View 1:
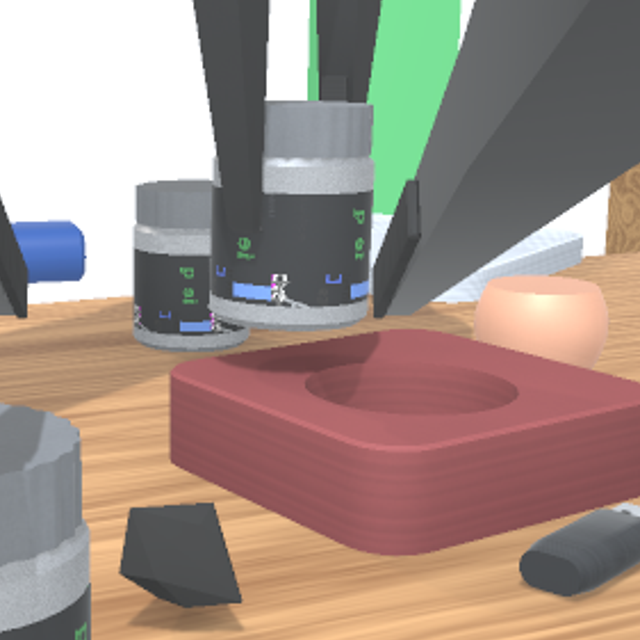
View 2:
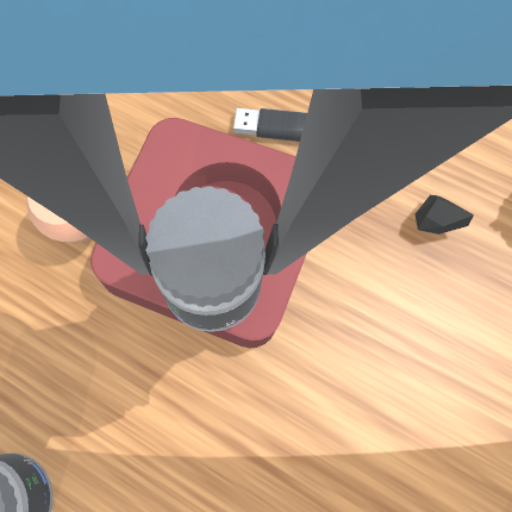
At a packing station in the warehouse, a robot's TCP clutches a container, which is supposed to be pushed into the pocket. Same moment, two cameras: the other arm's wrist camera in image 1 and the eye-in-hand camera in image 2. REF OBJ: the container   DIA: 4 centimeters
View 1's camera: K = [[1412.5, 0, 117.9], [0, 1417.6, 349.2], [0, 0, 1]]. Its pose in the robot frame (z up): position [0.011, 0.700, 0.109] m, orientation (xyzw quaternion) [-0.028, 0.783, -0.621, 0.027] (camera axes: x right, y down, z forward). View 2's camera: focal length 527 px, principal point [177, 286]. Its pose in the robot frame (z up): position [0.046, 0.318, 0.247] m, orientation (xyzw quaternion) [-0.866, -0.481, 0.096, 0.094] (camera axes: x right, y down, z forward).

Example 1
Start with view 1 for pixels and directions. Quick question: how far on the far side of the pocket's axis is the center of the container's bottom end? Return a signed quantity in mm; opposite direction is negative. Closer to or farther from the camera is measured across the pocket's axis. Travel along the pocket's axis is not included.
22.9
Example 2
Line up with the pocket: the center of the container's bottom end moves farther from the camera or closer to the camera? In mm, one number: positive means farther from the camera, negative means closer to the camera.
-22.9
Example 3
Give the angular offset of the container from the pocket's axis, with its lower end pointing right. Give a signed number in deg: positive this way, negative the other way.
-1
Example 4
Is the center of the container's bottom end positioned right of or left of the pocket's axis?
left
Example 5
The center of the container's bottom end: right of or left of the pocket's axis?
left
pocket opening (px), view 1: [410, 386]
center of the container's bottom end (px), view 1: [287, 317]
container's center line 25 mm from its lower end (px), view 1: [291, 219]
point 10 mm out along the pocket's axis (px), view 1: [411, 345]
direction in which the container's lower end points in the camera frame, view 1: [-0.02, 0.98, 0.21]
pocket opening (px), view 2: [226, 211]
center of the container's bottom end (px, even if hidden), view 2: [211, 285]
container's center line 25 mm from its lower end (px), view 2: [208, 267]
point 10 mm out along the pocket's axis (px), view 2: [226, 202]
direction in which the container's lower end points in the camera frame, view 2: [0.10, 0.26, 0.96]
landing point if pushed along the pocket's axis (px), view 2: [212, 291]
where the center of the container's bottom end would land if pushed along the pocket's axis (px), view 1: [286, 360]
